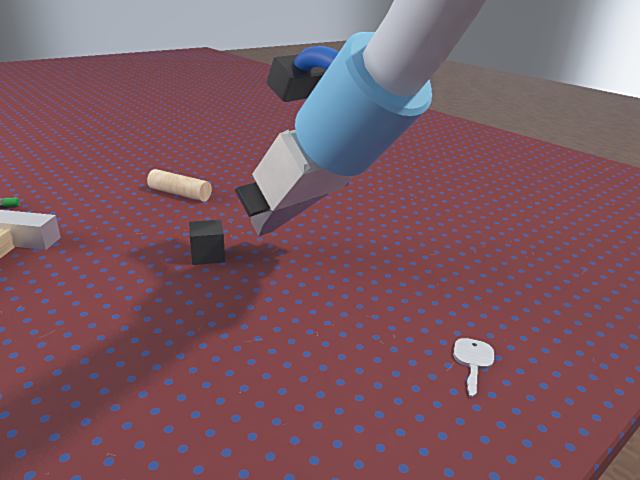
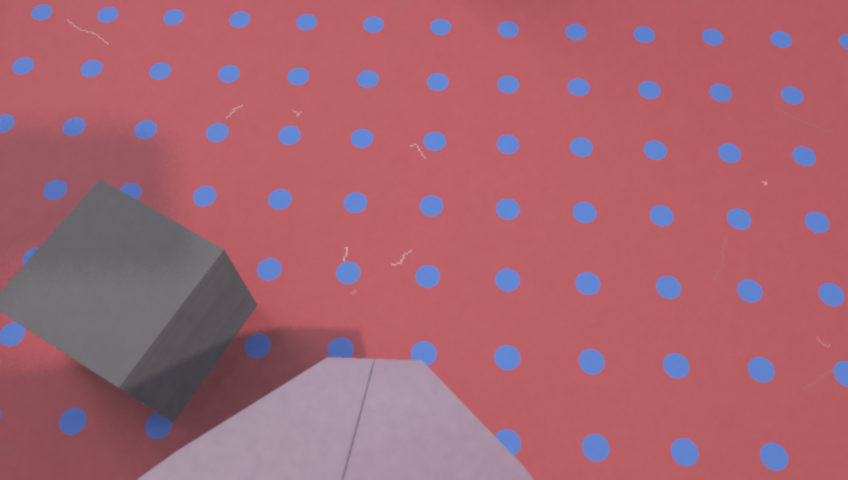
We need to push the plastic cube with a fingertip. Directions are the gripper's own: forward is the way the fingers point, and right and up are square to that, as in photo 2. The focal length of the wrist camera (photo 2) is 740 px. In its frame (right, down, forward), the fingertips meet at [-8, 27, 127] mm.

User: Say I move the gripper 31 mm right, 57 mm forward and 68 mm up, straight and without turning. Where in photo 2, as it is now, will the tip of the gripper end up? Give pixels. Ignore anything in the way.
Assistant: [539, 6]

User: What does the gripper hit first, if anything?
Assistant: Nothing

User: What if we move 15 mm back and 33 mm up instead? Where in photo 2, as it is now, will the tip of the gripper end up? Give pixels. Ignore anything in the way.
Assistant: [364, 234]

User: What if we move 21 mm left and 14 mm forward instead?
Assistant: [273, 359]

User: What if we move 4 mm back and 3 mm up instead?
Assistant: [372, 390]
